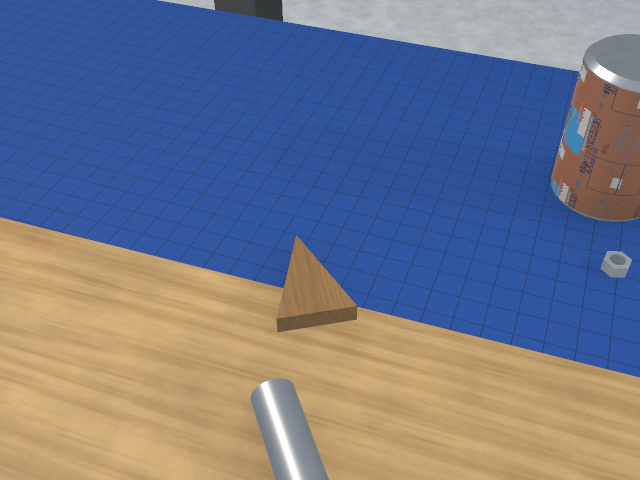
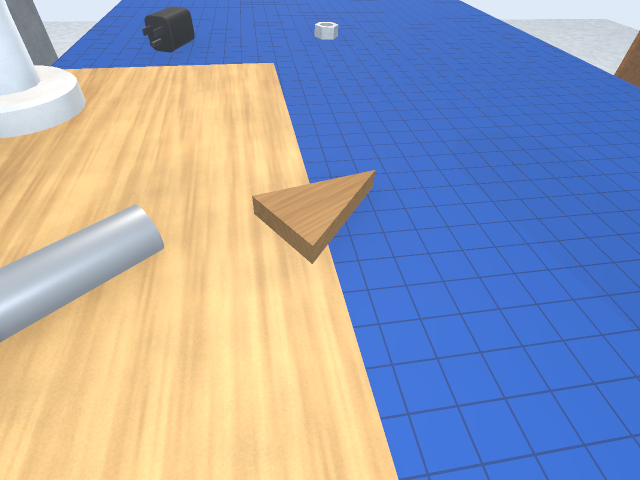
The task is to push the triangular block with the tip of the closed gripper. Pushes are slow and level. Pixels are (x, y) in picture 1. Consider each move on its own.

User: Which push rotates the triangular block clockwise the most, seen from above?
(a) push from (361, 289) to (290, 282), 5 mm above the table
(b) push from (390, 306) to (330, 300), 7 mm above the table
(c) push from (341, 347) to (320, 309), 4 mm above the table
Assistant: (b)

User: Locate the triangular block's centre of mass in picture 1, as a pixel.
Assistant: (309, 291)
